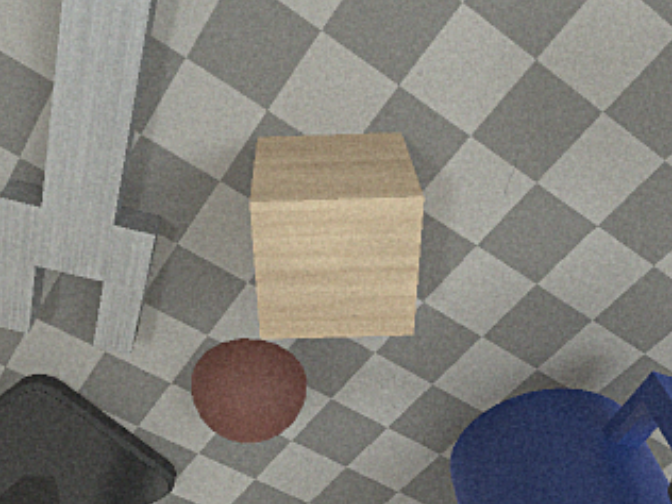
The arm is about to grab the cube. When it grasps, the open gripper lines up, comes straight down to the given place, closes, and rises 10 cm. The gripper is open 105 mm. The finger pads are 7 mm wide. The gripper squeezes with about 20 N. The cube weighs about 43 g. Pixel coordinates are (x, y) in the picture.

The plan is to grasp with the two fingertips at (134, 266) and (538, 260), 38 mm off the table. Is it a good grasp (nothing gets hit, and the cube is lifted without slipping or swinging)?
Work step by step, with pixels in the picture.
Way in: clear.
The fingers overlap it by 4 mm from their tips.
Width at the pads: 41 mm
Once gripped, the pads press on it head-on.
Weight: about 43 g
Center of mass: (332, 232), 0 mm horizontally from the middle of where it's gripped
The pads can hold that.
Answer: Yes
